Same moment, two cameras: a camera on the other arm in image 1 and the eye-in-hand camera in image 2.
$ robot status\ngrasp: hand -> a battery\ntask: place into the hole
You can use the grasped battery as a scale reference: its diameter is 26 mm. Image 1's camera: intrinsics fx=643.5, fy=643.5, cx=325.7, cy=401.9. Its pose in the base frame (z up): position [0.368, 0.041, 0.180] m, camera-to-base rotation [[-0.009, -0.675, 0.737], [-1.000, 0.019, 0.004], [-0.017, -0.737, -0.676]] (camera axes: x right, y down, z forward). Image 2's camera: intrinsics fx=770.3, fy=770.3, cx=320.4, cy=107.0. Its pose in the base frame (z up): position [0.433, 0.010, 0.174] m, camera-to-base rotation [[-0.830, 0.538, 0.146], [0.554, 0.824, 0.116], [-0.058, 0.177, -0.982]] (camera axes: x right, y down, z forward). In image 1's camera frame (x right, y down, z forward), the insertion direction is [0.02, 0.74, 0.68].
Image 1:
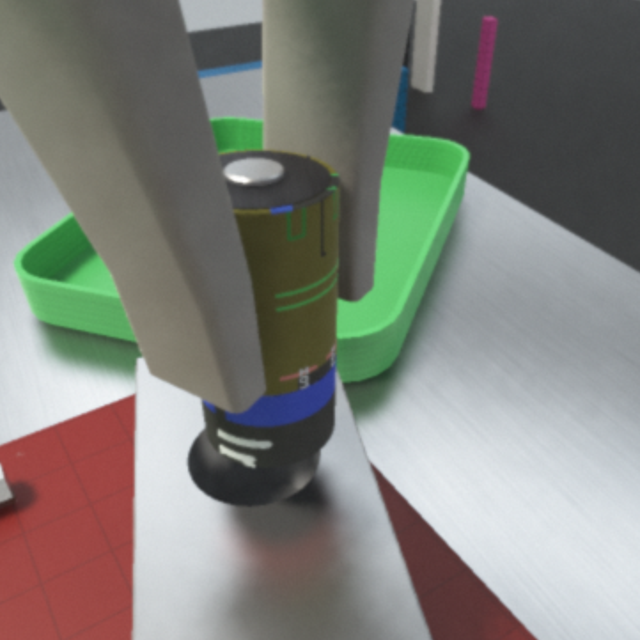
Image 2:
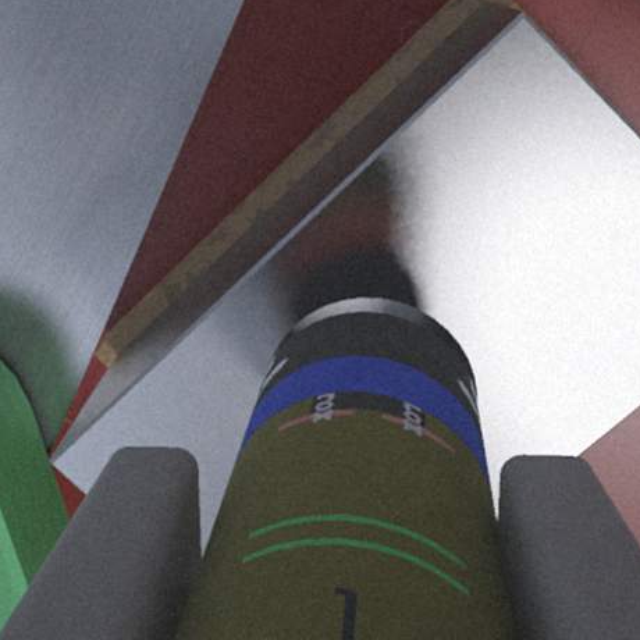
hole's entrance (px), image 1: (254, 453)
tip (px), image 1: (270, 422)
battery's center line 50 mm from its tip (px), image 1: (254, 176)
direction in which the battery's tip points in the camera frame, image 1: [-0.01, 0.77, 0.64]
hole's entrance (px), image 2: (370, 398)
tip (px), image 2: (367, 411)
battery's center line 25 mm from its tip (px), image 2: (353, 574)
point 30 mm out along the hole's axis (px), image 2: (371, 567)
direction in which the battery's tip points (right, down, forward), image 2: [0.11, -0.18, 0.98]
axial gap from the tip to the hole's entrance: 11.8 mm
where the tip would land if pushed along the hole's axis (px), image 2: (367, 362)
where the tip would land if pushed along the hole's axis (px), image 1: (274, 462)
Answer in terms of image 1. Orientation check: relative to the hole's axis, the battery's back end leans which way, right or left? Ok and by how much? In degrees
right, 1.7 degrees
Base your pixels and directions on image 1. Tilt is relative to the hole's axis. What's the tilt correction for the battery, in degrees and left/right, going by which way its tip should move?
1.7° right
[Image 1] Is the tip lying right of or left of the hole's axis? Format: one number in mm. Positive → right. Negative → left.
+4.2
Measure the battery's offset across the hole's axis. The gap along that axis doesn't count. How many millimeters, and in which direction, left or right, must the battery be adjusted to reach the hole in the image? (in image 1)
4.2 mm, left
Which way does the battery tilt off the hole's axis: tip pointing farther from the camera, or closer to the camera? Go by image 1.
closer
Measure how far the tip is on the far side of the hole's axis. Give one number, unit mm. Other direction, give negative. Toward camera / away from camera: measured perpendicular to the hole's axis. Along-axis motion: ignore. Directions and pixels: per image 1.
-3.2
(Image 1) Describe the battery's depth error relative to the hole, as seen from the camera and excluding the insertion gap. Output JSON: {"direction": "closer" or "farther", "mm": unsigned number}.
{"direction": "closer", "mm": 3.2}
